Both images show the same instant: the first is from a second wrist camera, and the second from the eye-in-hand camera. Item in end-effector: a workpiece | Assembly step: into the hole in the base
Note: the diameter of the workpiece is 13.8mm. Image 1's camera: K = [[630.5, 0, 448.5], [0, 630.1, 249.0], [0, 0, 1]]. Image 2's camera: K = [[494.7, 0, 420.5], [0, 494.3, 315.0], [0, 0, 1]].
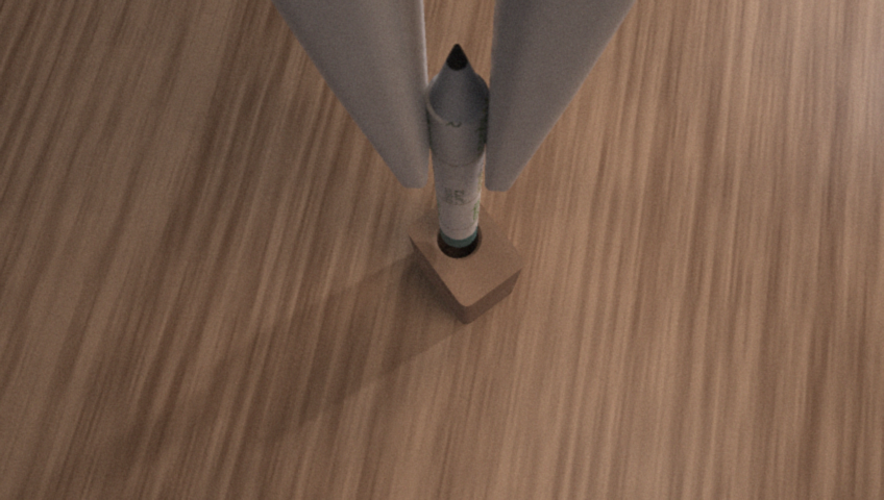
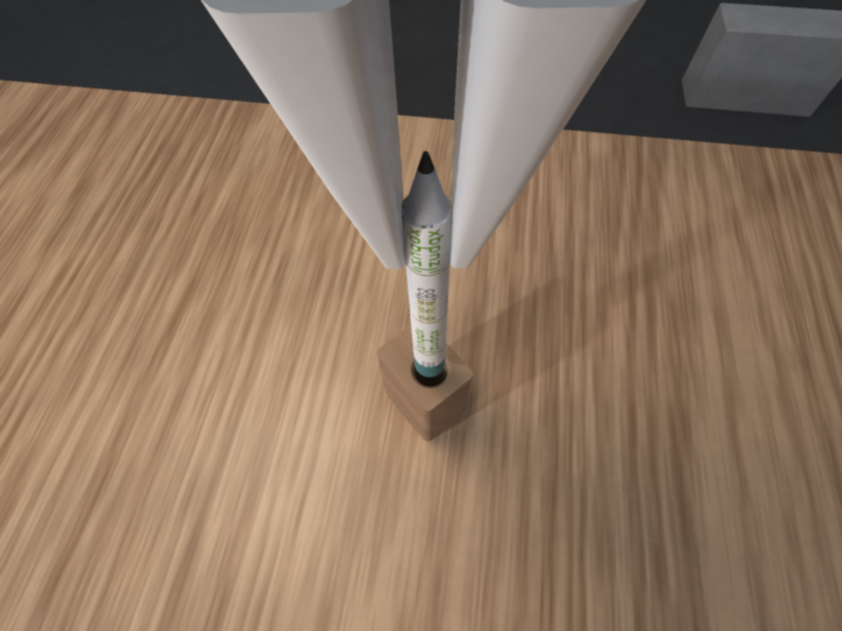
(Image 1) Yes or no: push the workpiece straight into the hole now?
Yes. It's lined up and straight, so slide it straight in.
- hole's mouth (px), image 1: [457, 237]
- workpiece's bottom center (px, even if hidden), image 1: [458, 230]
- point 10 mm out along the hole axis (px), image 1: [457, 230]
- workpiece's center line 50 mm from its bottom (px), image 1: [458, 185]
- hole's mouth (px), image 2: [430, 369]
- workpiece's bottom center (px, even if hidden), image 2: [429, 363]
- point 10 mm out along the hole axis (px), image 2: [430, 361]
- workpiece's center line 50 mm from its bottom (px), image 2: [428, 309]
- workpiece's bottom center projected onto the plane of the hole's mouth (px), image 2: [429, 370]
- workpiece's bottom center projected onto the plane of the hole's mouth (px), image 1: [458, 236]
